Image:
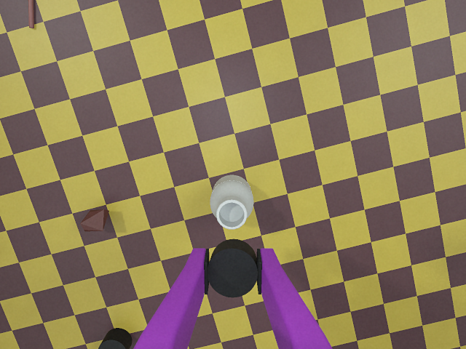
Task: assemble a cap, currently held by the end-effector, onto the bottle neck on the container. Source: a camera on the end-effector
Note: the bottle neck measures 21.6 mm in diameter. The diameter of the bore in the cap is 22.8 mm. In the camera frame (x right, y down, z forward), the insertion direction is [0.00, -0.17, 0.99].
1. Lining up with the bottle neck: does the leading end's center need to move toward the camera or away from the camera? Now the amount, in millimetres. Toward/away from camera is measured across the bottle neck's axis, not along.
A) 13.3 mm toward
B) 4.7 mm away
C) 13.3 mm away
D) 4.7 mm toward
A
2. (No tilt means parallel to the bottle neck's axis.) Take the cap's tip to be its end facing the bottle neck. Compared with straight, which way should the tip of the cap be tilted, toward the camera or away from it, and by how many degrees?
Toward the camera, 5°
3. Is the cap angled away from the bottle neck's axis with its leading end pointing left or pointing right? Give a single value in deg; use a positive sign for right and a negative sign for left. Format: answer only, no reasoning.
3
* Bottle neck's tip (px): (231, 214)
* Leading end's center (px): (233, 261)
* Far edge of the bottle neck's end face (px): (231, 229)
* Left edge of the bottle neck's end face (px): (216, 214)
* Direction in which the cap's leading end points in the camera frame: [0.05, -0.09, 1.00]
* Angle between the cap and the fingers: 10 deg
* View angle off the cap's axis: 20 deg
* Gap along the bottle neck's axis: 45.4 mm
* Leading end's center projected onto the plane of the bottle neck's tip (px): (233, 233)
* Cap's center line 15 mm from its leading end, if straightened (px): (233, 273)
